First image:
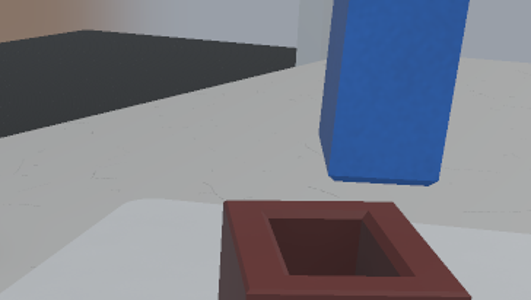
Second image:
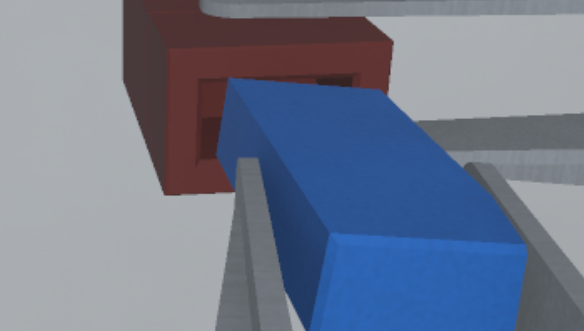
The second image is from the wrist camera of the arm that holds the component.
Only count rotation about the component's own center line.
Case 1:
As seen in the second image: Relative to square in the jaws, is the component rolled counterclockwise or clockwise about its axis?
clockwise
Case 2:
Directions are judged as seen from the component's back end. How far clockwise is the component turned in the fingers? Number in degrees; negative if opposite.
6
